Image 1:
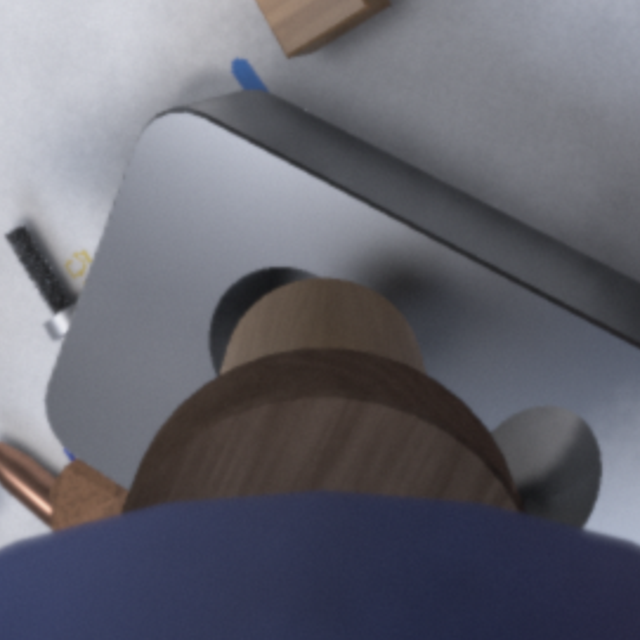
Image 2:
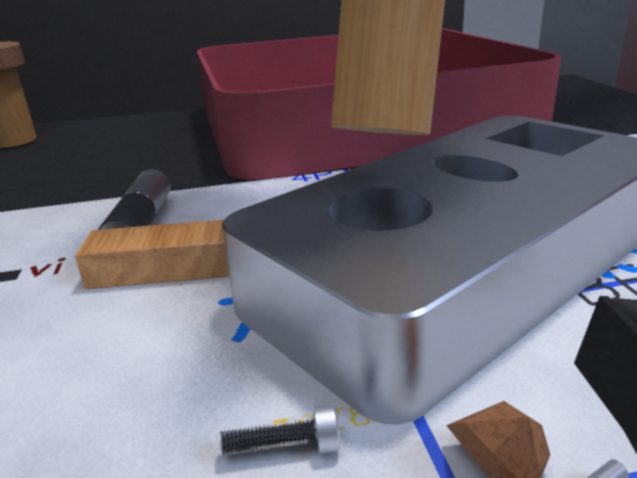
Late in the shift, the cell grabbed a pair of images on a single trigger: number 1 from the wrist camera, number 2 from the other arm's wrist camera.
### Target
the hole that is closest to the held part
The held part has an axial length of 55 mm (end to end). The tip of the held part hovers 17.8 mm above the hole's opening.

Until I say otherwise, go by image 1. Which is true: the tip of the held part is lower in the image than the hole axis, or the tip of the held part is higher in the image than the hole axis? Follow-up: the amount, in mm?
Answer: 4.7 mm higher

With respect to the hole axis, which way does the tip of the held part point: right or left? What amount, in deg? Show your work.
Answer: Tip at [323, 373]
30 mm back along its center line: [323, 471]
If it were straight, that would be at [232, 468]
The difference has a component of 86.0 px right
At about 8.41 px/mm, that's 86.0 / 8.41 = 10.2 mm
Its tail end leans asin(10.2 / 30) = 20° that way, so its tip points left
So: 20° left

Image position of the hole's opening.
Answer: [288, 352]

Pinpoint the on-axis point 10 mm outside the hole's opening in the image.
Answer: [264, 374]

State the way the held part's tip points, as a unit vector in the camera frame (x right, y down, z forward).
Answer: [0.00, -0.18, 0.98]

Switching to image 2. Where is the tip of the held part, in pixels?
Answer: [380, 130]

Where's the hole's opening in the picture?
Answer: [380, 207]

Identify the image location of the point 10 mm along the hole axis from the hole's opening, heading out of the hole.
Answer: [380, 173]

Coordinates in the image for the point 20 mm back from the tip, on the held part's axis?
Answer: [387, 56]

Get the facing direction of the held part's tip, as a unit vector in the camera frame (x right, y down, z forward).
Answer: [-0.08, 0.99, 0.15]

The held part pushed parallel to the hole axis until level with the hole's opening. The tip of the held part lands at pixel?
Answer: [380, 189]

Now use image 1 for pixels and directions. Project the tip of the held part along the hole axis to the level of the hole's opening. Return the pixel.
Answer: [362, 332]

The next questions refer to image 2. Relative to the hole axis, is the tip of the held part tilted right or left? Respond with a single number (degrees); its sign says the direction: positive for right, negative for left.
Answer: -6

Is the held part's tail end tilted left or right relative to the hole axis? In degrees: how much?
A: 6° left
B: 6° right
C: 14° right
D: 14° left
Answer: B
